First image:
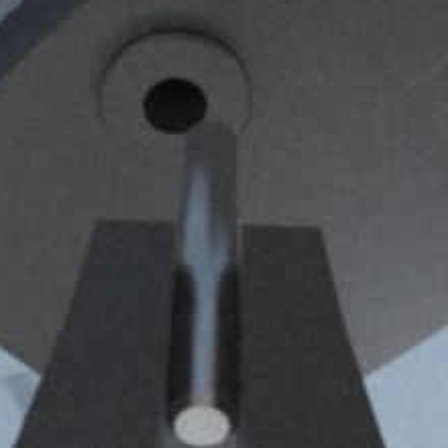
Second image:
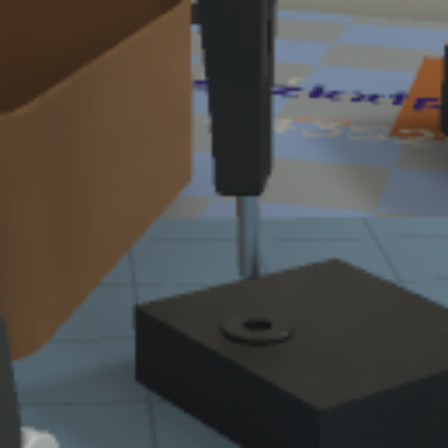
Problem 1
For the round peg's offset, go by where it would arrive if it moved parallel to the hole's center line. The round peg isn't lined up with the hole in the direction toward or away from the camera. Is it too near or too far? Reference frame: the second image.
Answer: Too far
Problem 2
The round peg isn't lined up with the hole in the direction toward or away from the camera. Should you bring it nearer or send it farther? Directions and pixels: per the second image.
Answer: Nearer
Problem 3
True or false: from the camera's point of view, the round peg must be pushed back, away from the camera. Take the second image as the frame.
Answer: False
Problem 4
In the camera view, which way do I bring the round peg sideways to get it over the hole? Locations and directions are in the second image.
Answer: To the right
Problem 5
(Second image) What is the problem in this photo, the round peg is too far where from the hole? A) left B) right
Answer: A
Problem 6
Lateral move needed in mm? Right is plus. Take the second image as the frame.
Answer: 1 mm
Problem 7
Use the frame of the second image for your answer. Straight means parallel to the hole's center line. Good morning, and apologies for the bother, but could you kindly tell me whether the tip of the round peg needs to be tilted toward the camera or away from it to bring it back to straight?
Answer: Toward
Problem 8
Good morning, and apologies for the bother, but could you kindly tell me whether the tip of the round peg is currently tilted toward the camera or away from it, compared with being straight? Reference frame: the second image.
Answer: Away
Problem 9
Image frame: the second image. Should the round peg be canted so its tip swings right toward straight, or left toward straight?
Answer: Left
